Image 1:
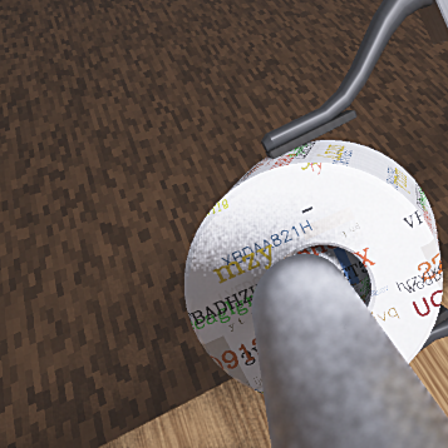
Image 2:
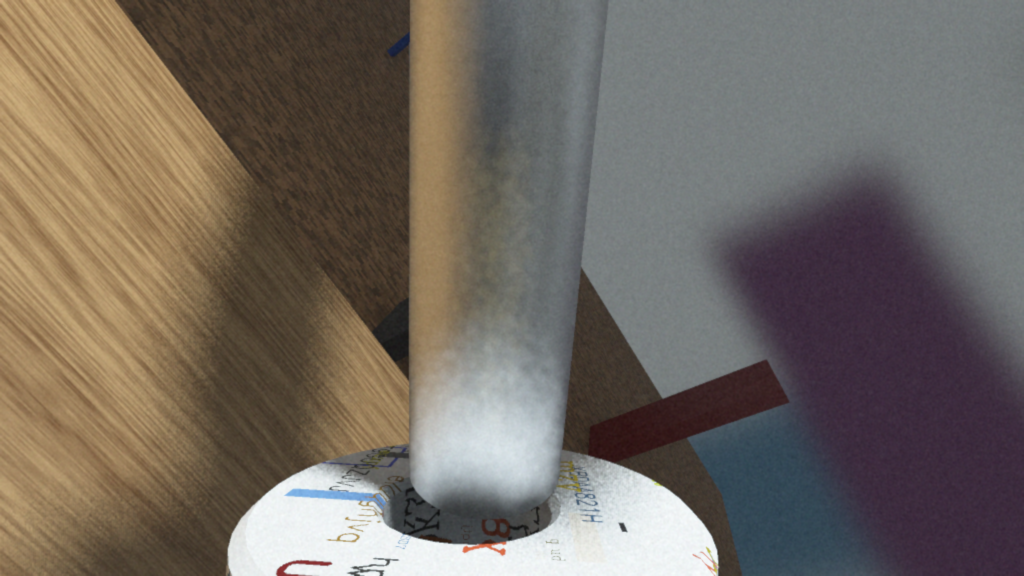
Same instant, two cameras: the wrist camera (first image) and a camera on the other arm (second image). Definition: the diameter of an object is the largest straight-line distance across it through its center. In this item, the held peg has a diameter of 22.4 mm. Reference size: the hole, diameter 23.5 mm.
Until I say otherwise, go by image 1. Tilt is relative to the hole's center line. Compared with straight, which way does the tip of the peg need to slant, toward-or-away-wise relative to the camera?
Toward the camera

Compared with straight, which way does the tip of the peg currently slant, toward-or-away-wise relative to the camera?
Away from the camera

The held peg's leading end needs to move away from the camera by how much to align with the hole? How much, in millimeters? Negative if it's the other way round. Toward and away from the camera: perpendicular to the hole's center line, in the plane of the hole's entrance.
-1.6

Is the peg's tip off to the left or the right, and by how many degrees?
The left, 12.7°

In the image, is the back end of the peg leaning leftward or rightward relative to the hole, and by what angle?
Rightward, 12.7°
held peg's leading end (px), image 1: (301, 301)
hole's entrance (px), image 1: (322, 292)
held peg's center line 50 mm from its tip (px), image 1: (338, 392)
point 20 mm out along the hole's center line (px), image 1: (310, 336)
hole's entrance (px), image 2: (468, 500)
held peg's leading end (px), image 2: (484, 464)
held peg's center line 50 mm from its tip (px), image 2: (503, 110)
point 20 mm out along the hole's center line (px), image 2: (475, 357)
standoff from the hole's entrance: 3.8 mm
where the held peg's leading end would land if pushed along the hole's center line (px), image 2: (483, 489)
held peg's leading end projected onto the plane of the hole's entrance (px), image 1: (303, 293)

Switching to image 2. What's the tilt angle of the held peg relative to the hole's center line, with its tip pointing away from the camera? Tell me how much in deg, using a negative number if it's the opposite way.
18.9

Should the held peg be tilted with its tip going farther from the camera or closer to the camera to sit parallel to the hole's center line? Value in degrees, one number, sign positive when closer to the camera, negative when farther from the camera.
18.9
